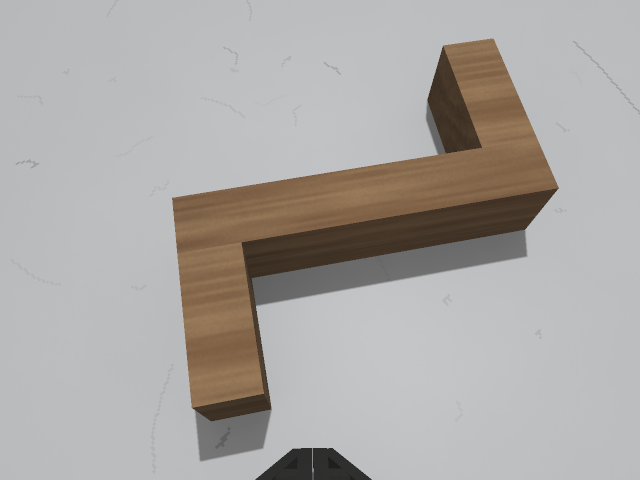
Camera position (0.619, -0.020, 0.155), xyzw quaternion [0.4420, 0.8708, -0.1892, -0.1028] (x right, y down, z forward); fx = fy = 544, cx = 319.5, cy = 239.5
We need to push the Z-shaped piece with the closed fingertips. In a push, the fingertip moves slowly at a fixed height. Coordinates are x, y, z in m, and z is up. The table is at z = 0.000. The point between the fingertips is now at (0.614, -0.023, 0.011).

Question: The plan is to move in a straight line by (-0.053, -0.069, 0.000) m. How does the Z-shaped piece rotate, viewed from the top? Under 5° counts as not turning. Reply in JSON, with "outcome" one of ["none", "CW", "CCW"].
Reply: {"outcome": "CW"}

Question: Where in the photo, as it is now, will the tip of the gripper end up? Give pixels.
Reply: (233, 169)

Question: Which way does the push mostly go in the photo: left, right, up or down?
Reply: up

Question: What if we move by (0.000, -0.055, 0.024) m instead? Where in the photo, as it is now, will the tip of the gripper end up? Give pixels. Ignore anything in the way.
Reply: (118, 304)
